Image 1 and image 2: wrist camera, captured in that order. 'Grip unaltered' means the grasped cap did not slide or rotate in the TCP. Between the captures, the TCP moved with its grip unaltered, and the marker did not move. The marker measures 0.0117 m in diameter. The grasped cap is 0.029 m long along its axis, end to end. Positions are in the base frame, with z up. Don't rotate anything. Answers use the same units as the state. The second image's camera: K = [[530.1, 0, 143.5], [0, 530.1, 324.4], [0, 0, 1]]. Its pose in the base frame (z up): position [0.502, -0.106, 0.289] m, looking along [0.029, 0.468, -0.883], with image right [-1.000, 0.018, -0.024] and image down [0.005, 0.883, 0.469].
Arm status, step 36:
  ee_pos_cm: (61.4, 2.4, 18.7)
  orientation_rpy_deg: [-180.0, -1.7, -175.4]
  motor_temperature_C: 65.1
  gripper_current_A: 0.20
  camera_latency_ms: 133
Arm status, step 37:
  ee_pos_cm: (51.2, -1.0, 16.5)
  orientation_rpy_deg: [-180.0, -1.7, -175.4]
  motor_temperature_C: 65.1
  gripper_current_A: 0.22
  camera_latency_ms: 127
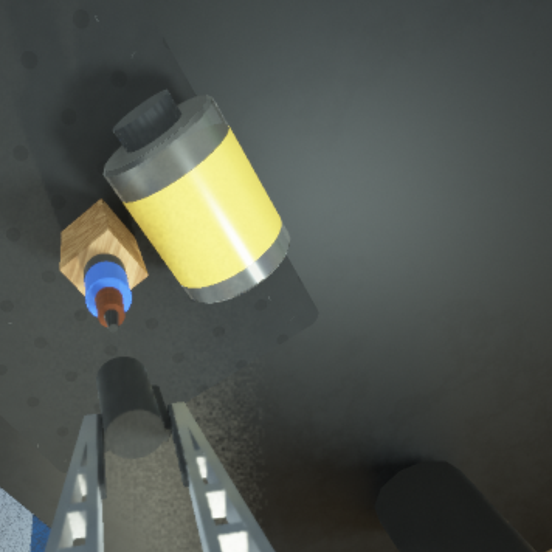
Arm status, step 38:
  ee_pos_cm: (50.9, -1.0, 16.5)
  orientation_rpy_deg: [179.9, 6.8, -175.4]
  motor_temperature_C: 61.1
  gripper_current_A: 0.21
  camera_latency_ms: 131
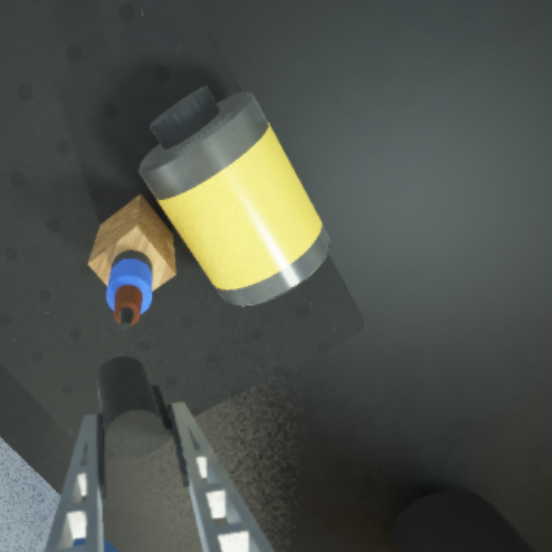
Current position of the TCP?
(50.9, -1.0, 16.5)
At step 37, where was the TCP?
(51.2, -1.0, 16.5)
